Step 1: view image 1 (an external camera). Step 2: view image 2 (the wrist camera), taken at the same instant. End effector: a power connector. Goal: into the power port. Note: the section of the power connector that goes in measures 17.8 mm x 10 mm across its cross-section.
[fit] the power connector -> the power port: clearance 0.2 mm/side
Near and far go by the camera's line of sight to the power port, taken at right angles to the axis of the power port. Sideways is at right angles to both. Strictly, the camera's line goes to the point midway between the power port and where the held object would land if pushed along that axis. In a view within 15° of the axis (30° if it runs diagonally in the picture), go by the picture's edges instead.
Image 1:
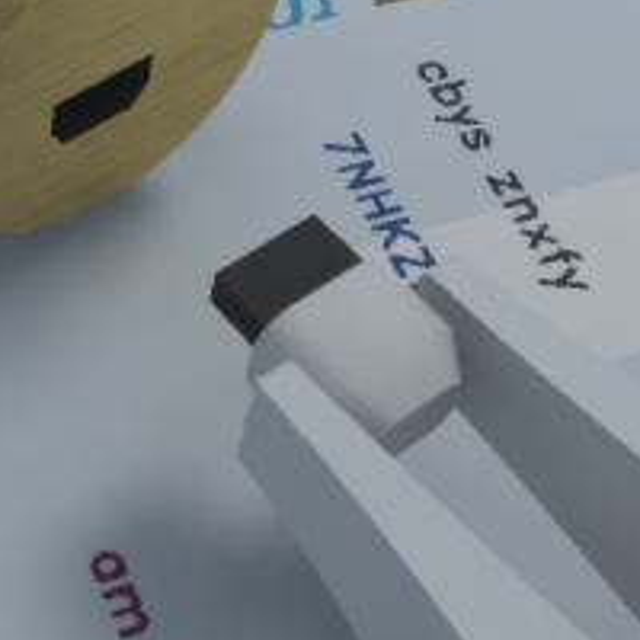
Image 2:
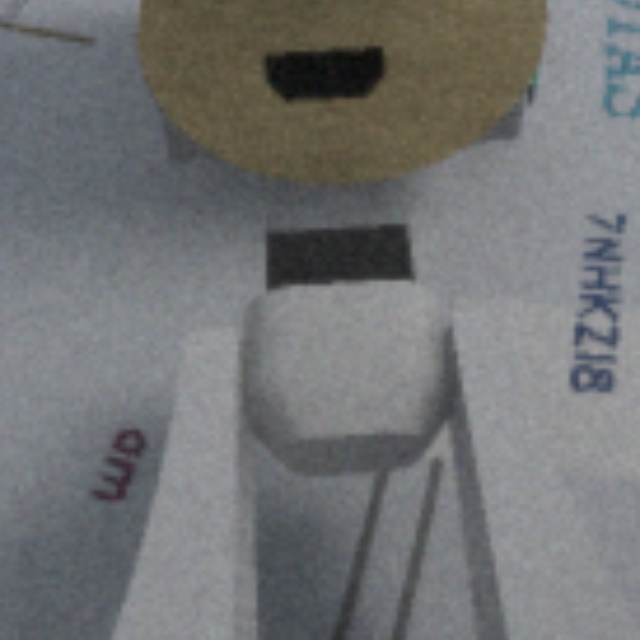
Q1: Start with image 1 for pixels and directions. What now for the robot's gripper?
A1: It's lined up and straight, so slide it straight in.
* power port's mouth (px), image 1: (101, 102)
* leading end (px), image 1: (259, 264)
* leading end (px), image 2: (337, 250)
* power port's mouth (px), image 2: (325, 75)
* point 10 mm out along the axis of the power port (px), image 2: (328, 121)
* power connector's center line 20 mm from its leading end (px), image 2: (347, 381)
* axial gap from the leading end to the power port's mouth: 34 mm
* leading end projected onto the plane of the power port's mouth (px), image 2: (324, 74)
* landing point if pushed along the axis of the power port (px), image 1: (101, 101)
